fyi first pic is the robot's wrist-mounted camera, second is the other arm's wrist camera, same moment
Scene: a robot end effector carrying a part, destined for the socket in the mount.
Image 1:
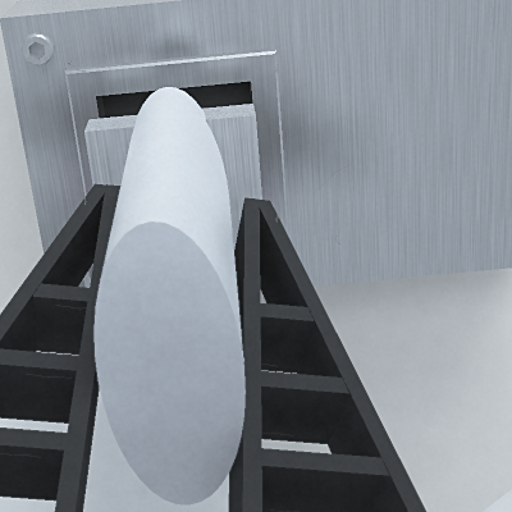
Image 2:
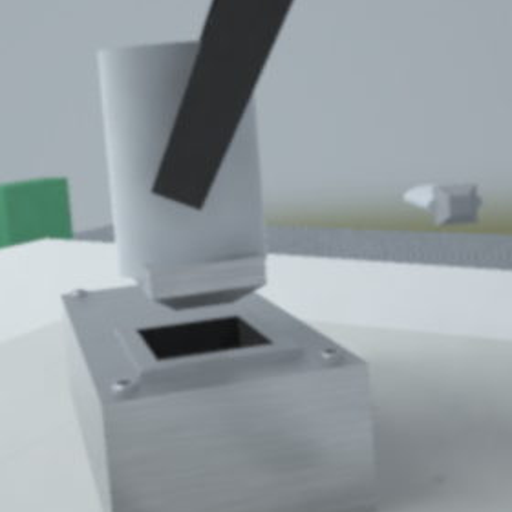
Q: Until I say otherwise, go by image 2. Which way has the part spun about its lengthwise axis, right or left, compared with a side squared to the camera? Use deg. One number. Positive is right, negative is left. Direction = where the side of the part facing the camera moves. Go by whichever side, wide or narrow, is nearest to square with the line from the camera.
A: 13.6
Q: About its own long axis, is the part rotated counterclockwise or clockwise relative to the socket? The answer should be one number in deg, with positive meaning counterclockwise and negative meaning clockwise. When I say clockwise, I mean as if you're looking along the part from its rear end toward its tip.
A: 0.0
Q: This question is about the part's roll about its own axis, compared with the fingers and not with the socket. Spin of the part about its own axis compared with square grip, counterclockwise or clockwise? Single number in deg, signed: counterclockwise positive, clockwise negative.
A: 11.6
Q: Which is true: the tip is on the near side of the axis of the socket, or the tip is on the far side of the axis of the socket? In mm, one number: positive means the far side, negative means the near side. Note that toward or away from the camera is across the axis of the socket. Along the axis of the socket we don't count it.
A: -0.1
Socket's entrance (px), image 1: x=181, y=162
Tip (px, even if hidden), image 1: x=180, y=177
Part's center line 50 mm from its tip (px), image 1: x=172, y=335
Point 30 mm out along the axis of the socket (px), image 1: x=178, y=233
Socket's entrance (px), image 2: x=201, y=336
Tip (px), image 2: x=196, y=300
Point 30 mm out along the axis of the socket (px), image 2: x=190, y=206
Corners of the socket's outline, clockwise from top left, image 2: x=135, y=329, x=237, y=315, x=274, y=343, x=157, y=361
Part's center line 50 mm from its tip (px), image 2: x=178, y=80
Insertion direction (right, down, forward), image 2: [0.09, 0.99, 0.10]
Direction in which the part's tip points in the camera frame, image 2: [0.09, 0.99, 0.09]
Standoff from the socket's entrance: 8.4 mm
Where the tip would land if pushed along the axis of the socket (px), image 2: x=199, y=336
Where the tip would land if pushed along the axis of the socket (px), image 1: x=181, y=160
